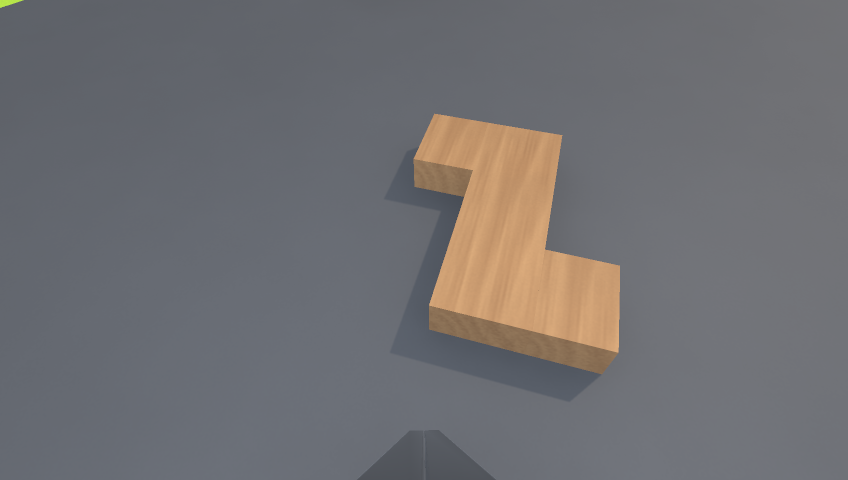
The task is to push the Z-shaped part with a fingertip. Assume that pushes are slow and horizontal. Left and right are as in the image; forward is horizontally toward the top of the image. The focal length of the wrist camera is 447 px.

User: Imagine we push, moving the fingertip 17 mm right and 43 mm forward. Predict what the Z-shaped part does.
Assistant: It slides along with almost no turn.

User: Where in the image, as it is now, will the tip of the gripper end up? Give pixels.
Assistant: (481, 283)
